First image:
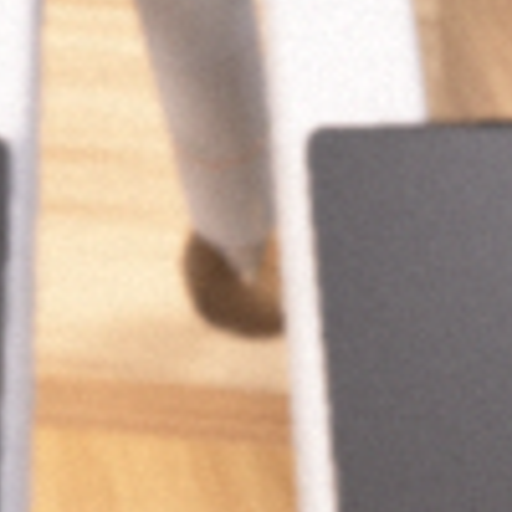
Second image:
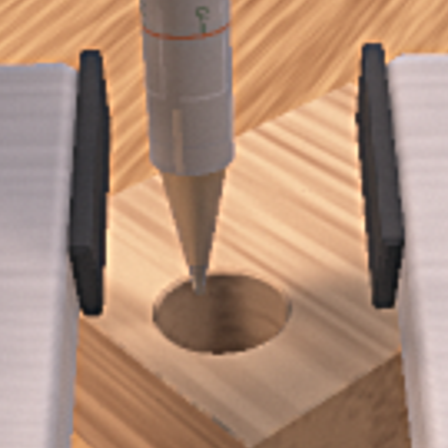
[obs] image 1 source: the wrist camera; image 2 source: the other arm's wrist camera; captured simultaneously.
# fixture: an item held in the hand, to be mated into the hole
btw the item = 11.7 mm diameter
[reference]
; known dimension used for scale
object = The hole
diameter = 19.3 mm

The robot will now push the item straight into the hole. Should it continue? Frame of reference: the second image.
No. Tilt the item's rear end 5.2° closer to the camera, pivoting on its bottom. Shift the item 0.003 m right. Then push it straight in.
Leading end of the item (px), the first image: [251, 279]
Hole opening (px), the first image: [255, 263]
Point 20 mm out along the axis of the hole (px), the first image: [251, 204]
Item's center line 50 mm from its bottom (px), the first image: [209, 72]
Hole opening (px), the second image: [221, 309]
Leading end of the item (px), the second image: [199, 292]
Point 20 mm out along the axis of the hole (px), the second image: [215, 195]
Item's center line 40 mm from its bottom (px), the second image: [186, 32]
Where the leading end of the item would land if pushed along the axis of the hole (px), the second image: [201, 319]
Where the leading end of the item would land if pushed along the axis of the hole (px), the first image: [252, 292]
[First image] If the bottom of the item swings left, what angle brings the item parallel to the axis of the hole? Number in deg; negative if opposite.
3.1
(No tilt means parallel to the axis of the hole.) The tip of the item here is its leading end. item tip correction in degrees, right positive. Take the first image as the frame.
-3.1
